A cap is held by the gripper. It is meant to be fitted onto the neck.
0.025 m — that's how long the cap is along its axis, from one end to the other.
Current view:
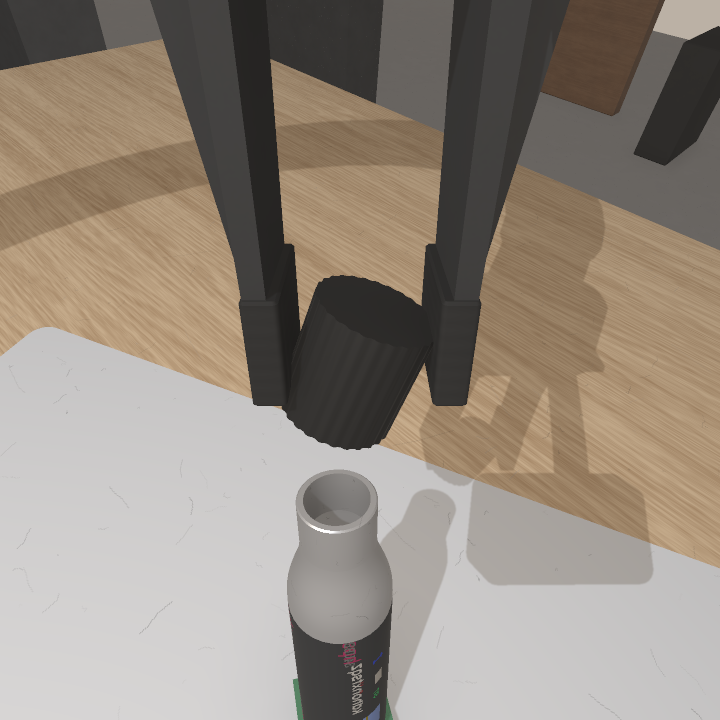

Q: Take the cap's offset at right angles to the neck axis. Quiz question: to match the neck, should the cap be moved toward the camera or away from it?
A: Toward it

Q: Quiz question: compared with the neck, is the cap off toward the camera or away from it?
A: Away from it

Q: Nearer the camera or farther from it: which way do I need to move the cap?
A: Nearer the camera.

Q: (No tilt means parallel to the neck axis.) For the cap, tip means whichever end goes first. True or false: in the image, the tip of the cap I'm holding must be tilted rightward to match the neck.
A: True

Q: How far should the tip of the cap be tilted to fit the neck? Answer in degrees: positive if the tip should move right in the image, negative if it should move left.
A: +20°
